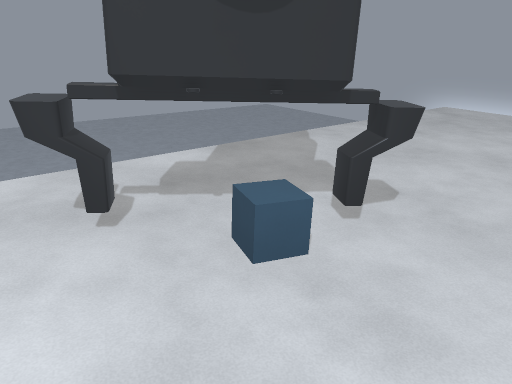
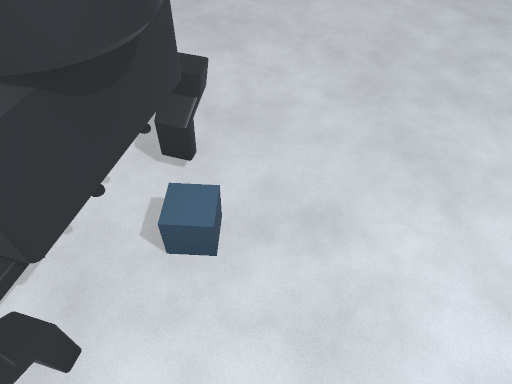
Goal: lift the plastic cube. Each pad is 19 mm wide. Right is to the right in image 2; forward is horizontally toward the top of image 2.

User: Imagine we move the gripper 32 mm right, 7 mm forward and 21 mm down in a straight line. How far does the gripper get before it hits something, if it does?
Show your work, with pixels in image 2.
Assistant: Path of the gripper's tip: [129, 231] to [201, 243]
Height above the table: 10 mm to -11 mm
After 19 mm, a finger hits the table at [220, 168].
Answer: About 19 mm
